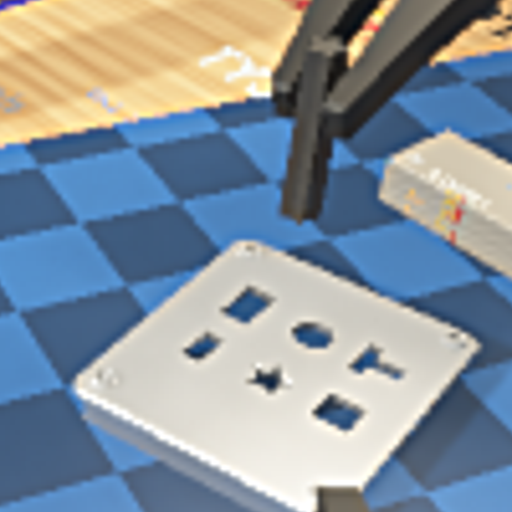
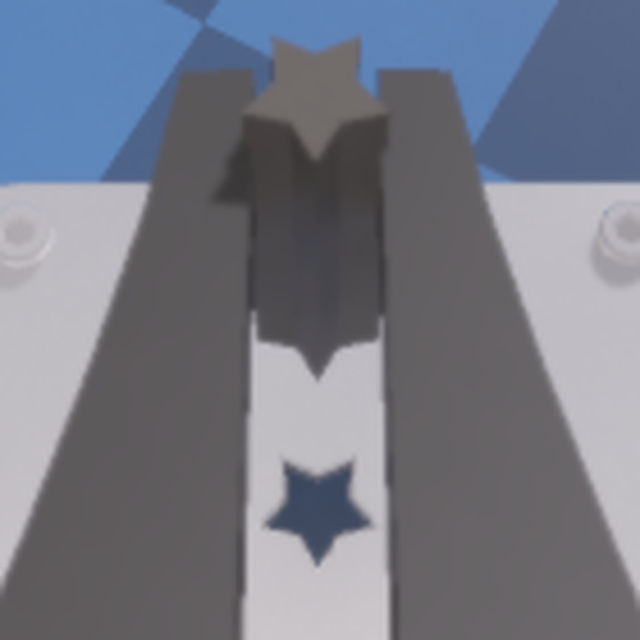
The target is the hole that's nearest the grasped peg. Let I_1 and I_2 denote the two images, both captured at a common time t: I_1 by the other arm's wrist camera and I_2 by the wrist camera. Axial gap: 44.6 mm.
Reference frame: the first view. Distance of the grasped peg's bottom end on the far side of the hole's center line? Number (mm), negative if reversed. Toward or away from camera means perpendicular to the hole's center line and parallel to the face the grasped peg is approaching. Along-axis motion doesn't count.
-0.1
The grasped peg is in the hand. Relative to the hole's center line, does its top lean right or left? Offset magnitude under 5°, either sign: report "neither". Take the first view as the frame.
neither
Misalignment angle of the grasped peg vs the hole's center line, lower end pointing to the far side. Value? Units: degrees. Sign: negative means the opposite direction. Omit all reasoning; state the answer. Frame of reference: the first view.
0
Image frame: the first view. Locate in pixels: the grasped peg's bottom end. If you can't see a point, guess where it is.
[298, 213]
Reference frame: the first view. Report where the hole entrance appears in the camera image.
[269, 378]
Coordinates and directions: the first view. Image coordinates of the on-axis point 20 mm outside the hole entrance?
[281, 308]
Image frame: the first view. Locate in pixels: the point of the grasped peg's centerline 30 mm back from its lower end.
[321, 81]
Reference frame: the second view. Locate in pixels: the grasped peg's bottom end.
[317, 322]
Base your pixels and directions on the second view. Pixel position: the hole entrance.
[318, 507]
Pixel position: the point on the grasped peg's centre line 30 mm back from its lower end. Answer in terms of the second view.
[316, 144]
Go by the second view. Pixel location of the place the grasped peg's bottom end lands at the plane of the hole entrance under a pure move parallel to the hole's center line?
[317, 506]
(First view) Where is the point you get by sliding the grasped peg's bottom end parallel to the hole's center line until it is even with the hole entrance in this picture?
[269, 378]
